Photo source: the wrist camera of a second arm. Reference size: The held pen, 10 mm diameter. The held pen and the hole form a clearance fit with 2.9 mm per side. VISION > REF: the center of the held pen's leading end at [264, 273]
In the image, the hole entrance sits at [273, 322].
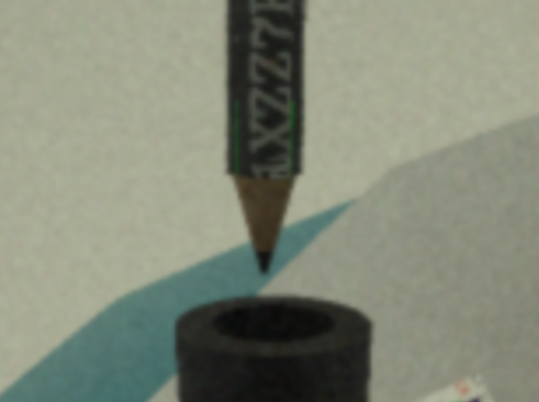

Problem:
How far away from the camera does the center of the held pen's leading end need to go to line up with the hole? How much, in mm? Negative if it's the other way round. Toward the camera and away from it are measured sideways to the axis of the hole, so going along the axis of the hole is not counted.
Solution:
-7.7
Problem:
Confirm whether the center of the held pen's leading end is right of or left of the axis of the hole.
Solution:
left
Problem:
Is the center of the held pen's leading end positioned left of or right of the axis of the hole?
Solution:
left
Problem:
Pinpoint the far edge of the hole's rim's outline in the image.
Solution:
[273, 304]
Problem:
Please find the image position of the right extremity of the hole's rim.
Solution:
[335, 322]
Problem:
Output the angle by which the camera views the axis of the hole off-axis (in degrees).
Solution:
72 deg
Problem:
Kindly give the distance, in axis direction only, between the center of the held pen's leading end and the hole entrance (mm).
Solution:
4.4 mm
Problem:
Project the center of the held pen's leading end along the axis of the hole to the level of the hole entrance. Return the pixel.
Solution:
[264, 304]
